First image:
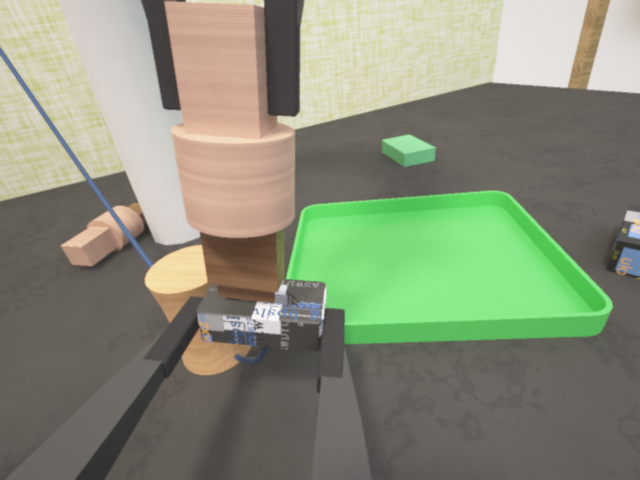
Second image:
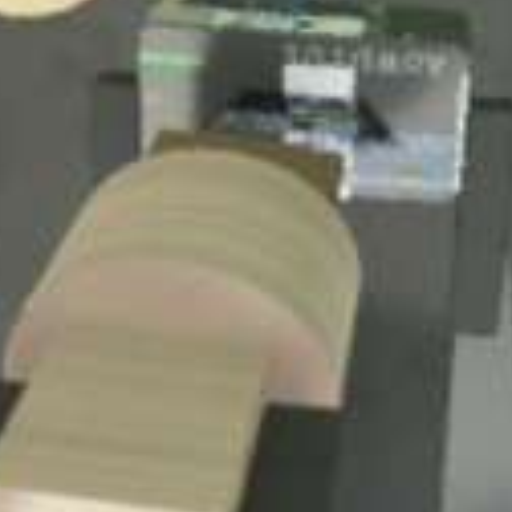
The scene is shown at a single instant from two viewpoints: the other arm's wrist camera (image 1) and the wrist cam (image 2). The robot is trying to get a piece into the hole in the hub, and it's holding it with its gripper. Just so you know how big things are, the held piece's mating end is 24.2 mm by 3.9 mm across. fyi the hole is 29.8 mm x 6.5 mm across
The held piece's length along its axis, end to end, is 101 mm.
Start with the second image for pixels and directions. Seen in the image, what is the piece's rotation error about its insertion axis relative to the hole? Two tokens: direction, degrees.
clockwise 4
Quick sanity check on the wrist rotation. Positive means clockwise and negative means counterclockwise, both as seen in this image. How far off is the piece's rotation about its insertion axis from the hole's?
4°
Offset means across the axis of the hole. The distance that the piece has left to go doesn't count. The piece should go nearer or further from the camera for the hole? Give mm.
Nearer, 6.5 mm.
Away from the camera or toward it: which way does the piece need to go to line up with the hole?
toward
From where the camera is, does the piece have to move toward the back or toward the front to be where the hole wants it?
front
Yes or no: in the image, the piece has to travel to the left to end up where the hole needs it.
No
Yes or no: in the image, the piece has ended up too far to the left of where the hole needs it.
Yes
